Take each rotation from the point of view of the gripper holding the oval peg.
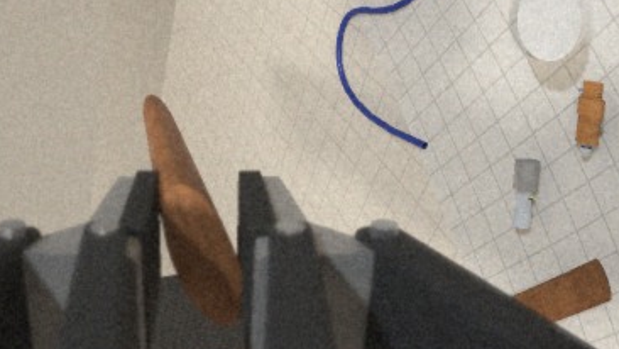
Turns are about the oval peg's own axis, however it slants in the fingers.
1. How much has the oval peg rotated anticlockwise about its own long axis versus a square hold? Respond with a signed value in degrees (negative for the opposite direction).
20
